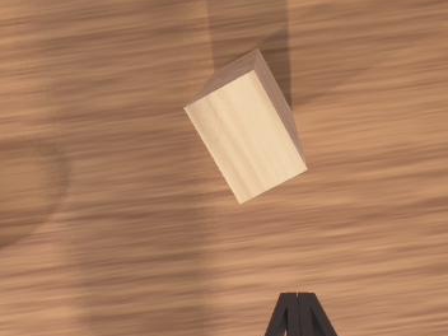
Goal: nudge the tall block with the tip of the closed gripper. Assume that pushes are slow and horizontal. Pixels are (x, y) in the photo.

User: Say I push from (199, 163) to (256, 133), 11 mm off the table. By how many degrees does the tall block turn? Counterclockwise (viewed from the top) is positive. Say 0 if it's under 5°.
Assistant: 19
